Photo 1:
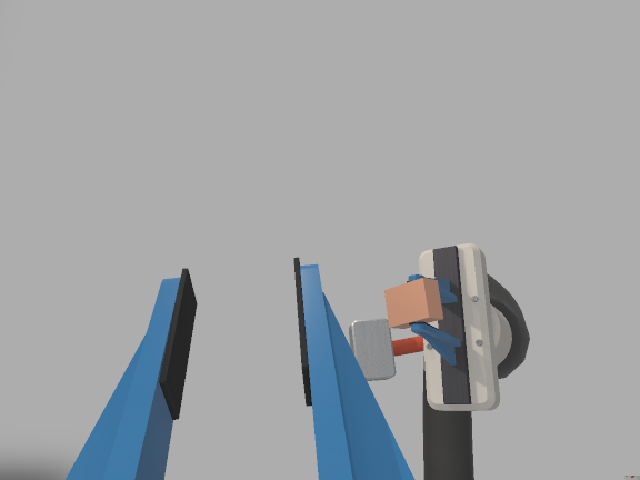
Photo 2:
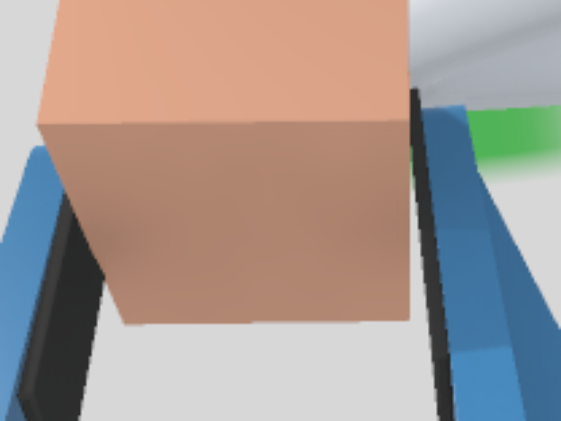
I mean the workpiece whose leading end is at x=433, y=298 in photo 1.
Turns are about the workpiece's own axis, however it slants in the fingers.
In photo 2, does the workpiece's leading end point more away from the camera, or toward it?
Away
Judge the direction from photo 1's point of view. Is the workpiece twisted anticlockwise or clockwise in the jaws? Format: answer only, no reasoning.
Anticlockwise
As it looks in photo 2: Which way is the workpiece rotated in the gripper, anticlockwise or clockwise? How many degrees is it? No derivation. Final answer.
Clockwise, 4°
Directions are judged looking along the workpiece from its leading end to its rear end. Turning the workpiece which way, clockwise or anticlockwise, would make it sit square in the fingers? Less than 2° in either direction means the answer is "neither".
Clockwise
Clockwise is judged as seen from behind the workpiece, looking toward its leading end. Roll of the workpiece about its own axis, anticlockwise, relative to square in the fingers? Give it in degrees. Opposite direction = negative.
-4
